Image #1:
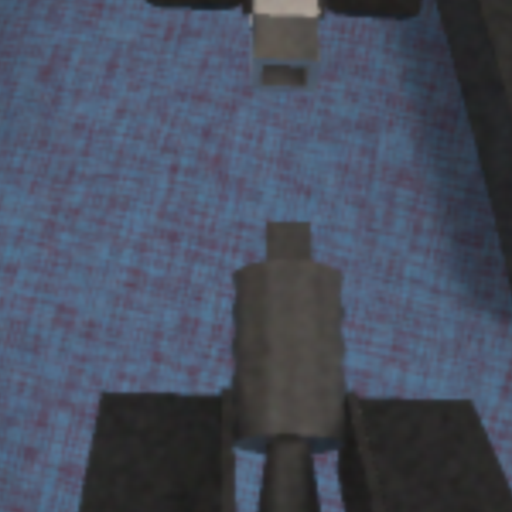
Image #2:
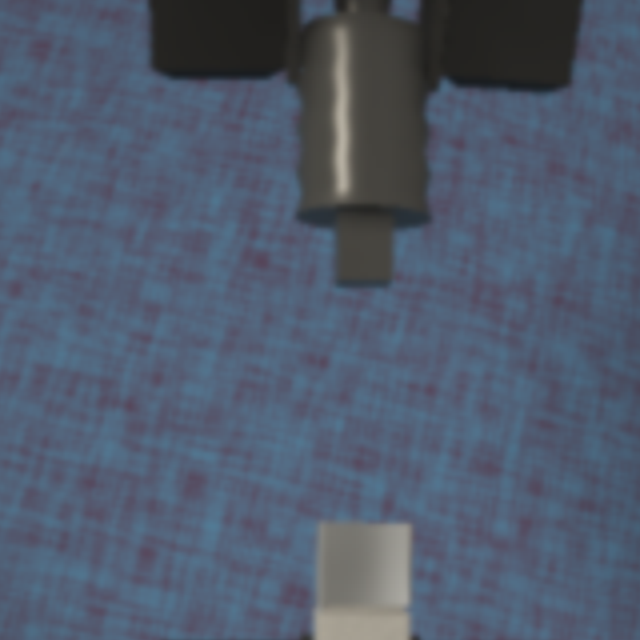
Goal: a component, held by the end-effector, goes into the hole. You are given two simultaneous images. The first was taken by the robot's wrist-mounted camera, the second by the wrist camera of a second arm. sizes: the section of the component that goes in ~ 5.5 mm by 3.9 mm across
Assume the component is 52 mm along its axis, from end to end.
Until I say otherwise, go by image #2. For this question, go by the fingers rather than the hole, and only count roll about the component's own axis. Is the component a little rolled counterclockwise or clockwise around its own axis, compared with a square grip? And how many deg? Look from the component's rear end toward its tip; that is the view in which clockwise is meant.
Hard to tell from this view: somewhere between 17° clockwise and 15° counterclockwise. I'd look again from closer, or from another side.

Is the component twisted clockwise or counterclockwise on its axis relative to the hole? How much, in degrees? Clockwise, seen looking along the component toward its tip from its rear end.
Hard to tell from this view: somewhere between 13° clockwise and 20° counterclockwise. I'd look again from closer, or from another side.

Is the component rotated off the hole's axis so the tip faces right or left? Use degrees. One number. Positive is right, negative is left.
0

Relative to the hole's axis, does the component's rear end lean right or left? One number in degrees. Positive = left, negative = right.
0

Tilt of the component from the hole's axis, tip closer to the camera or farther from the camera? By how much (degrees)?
0°

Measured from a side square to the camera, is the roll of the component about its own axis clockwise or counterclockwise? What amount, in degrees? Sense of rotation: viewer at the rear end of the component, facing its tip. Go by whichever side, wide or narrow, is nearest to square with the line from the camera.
Can't tell exactly from this view: probably between 11° clockwise and 23° counterclockwise. I'd look again from closer, or from another side.
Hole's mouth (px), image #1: (284, 75)
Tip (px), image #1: (287, 228)
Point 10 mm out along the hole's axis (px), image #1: (285, 137)
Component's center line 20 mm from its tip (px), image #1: (288, 382)
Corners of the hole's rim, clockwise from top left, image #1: (262, 64), (309, 66), (306, 86), (260, 84)
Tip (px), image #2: (363, 284)
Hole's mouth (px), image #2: (362, 523)
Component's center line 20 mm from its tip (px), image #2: (363, 95)
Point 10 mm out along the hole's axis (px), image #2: (363, 420)
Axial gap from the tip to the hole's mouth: 23.5 mm
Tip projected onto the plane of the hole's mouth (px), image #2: (362, 523)
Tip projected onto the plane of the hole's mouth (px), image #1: (284, 75)
